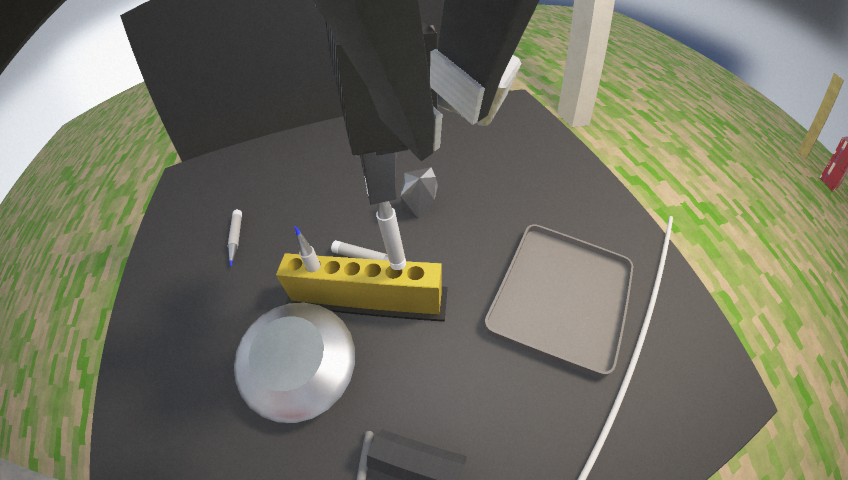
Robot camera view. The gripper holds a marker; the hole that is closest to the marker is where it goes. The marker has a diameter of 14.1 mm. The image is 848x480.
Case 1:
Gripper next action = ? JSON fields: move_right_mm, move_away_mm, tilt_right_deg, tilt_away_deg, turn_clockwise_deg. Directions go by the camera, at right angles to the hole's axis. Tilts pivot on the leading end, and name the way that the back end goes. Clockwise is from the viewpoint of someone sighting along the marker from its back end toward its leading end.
{"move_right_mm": -5.1, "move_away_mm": -0.4, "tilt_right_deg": 3, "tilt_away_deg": 2, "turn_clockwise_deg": 0}
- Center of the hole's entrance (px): [393, 271]
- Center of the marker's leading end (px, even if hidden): [398, 264]
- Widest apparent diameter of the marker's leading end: 14 px
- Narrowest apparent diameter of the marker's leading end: 11 px
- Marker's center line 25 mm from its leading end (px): [393, 246]
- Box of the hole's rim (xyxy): [385, 264, 402, 278]
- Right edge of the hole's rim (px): [402, 270]
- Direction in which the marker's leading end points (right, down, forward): [0.09, 0.63, 0.77]
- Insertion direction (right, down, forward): [0.05, 0.66, 0.75]
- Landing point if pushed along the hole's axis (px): [399, 270]
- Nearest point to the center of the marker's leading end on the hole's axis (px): [392, 265]
